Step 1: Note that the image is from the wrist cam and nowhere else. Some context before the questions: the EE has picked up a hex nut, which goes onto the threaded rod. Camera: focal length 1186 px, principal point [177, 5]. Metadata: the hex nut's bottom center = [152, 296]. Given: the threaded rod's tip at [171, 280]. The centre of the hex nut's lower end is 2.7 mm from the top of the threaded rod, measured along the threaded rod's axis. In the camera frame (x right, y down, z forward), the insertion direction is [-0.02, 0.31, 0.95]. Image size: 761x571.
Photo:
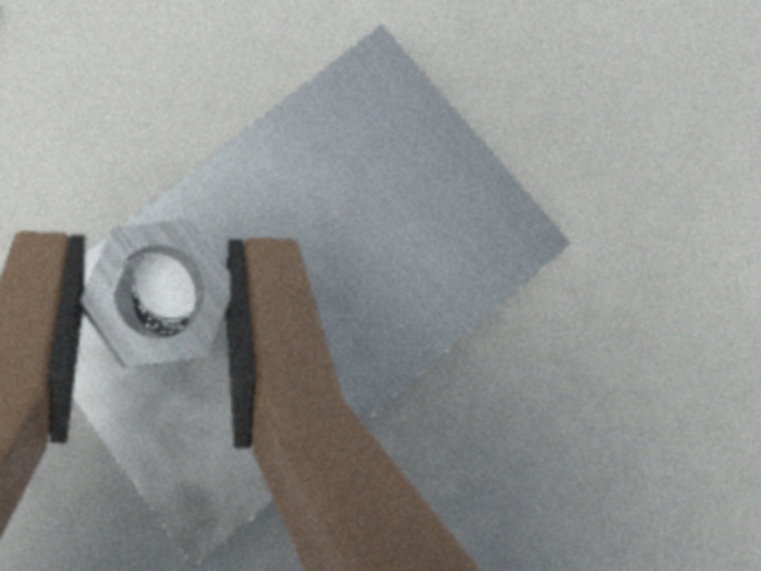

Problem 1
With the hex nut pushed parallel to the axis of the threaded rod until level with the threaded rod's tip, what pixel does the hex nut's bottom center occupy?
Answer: [152, 298]
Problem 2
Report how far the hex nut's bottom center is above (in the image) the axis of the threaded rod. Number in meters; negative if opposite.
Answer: -0.0022
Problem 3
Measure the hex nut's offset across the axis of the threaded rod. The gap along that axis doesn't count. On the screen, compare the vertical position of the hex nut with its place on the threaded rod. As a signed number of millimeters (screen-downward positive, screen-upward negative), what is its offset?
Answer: +2.2 mm
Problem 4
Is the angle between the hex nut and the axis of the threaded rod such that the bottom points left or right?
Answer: left
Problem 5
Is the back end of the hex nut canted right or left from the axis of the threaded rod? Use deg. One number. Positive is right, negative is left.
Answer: 6
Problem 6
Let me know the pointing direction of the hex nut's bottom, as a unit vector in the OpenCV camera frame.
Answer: [-0.12, 0.31, 0.94]
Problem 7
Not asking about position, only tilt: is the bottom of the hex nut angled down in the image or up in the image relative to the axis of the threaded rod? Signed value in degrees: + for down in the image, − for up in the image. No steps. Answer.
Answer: 0
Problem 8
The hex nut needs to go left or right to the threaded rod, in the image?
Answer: Right
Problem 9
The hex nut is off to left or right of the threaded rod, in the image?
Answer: Left
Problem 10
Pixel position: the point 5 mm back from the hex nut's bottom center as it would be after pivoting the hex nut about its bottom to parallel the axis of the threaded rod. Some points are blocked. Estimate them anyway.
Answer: [152, 293]
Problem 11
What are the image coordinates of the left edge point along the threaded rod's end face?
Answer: [134, 280]
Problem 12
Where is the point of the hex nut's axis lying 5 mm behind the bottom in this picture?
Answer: [156, 293]
